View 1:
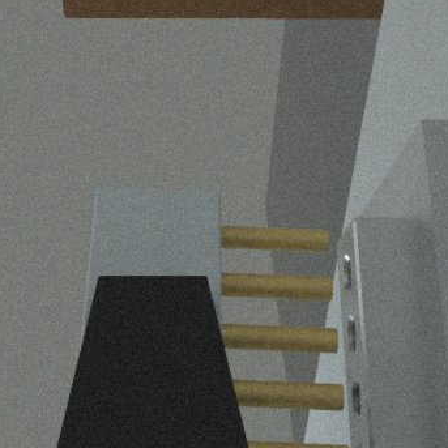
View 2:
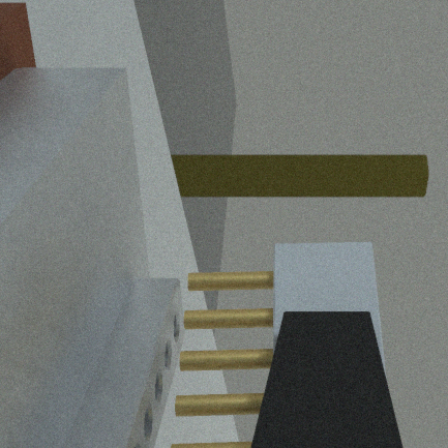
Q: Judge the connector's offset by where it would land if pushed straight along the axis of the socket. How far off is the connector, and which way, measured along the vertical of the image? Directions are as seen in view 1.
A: 7.2 mm toward the top

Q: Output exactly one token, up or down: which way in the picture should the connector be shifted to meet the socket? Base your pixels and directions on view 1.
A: down

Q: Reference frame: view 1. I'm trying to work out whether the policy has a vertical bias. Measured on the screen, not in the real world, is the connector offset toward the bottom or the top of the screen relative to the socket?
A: Top

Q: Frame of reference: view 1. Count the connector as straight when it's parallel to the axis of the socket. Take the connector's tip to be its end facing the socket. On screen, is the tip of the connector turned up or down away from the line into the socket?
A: down

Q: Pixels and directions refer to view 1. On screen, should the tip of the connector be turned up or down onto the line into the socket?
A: up
